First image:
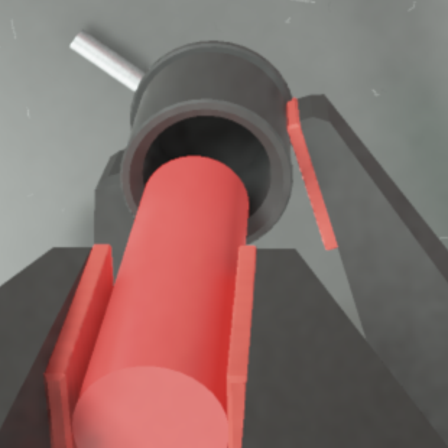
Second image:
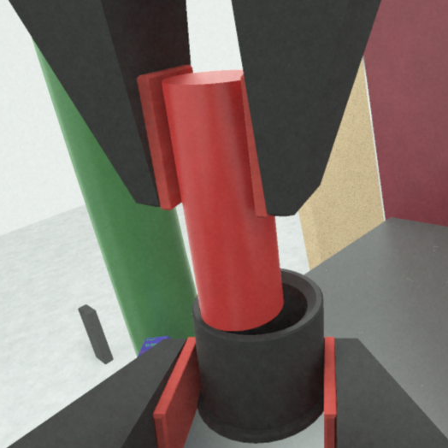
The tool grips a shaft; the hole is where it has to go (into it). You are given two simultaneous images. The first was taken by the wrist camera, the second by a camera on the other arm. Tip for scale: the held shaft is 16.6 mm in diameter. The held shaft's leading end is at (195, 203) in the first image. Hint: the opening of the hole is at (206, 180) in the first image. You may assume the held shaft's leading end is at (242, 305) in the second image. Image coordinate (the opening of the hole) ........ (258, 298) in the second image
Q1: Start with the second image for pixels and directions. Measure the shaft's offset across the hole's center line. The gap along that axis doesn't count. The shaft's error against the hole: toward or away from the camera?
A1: Toward
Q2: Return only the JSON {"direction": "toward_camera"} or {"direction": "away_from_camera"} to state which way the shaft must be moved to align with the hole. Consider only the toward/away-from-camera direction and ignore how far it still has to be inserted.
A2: {"direction": "away_from_camera"}
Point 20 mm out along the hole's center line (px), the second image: (252, 210)
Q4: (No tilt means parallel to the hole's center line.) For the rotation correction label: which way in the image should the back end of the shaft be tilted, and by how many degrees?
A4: Right, 2°
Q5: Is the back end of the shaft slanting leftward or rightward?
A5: It slants leftward.
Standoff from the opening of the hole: 1 mm
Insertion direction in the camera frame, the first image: [-0.01, -0.29, 0.96]
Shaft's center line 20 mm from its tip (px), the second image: (230, 215)
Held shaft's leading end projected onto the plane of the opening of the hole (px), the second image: (242, 307)
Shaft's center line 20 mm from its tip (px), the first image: (180, 281)
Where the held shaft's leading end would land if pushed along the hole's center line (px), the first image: (196, 202)
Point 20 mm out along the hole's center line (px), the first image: (198, 252)
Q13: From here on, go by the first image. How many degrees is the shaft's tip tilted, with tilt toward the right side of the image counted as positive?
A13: 2°
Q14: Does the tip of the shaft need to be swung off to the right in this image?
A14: No.
